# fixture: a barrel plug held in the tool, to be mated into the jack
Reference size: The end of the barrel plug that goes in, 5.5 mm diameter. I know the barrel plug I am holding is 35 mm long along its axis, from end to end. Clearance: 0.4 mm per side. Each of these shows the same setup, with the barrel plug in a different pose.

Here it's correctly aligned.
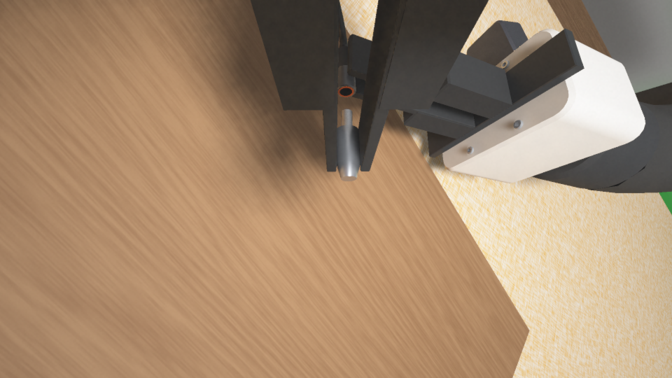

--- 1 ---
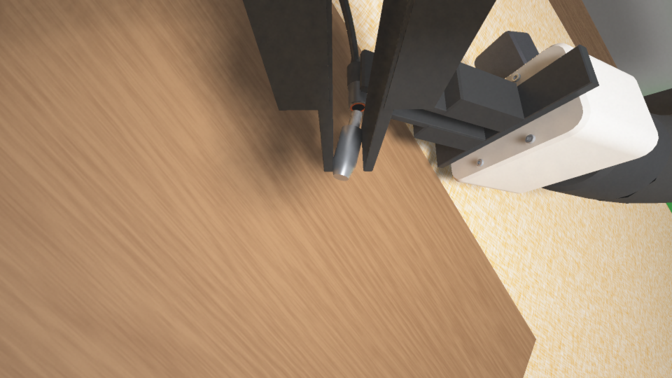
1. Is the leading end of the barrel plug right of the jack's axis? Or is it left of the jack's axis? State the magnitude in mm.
left, 1 mm

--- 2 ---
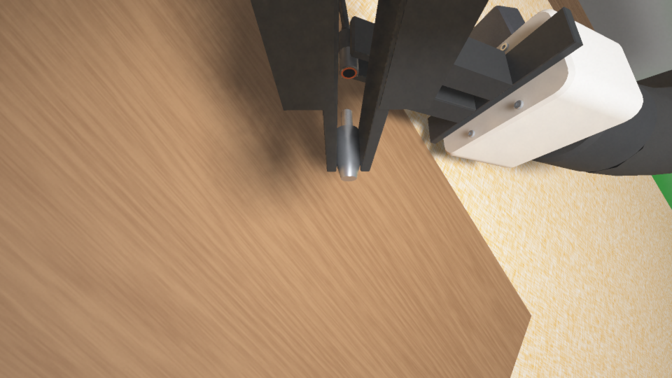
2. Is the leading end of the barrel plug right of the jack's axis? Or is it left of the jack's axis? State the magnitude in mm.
left, 2 mm

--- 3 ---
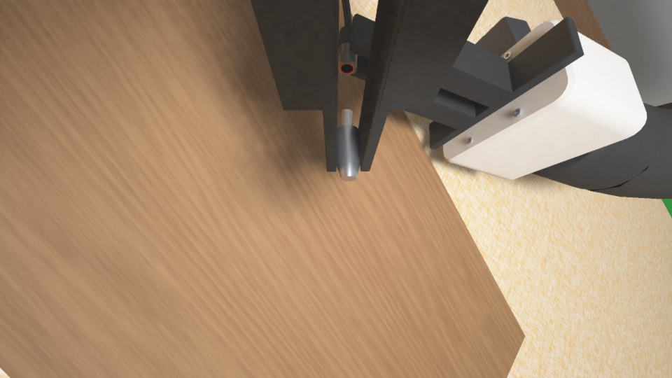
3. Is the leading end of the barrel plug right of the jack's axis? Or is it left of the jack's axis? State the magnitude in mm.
right, 1 mm

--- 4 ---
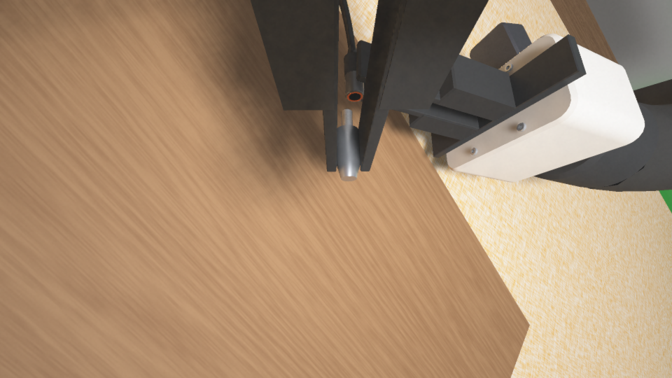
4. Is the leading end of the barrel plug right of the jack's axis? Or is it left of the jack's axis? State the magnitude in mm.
left, 4 mm

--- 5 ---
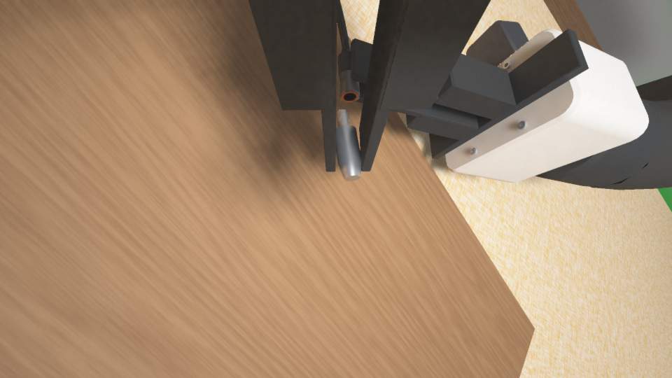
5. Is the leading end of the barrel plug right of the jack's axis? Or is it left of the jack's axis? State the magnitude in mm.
left, 4 mm

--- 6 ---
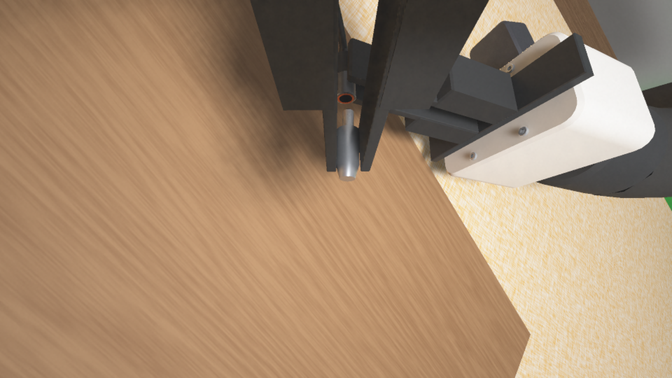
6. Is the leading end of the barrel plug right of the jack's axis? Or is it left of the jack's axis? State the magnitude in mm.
right, 1 mm

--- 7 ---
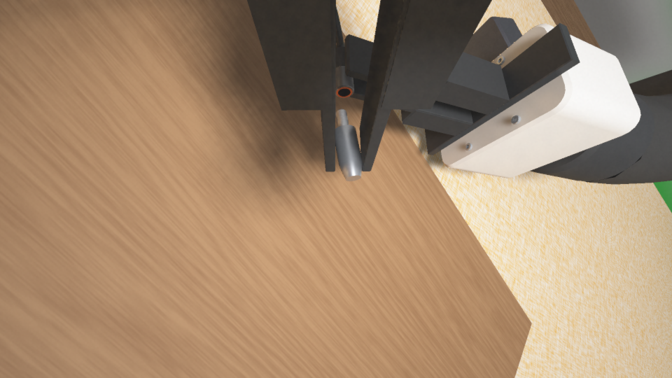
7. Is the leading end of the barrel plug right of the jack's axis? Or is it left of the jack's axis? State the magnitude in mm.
left, 2 mm
